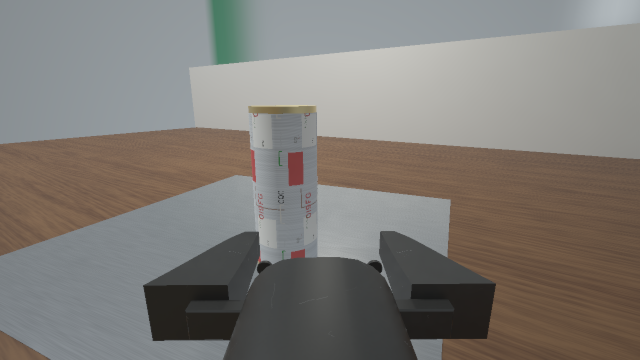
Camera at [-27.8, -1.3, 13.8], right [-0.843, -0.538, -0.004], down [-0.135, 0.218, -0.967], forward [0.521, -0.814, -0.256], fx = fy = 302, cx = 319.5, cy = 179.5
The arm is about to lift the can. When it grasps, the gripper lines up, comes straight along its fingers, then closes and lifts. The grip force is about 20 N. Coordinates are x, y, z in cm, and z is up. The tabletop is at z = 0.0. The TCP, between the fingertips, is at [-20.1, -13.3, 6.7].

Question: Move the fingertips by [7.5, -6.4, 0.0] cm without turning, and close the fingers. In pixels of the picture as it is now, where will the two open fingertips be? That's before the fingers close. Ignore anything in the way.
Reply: [247, 190] and [323, 190]

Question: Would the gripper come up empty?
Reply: No

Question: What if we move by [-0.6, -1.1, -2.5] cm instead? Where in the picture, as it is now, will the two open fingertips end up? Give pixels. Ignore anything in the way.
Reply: [283, 279] and [394, 278]

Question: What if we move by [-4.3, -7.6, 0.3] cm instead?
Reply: [391, 209] and [487, 208]
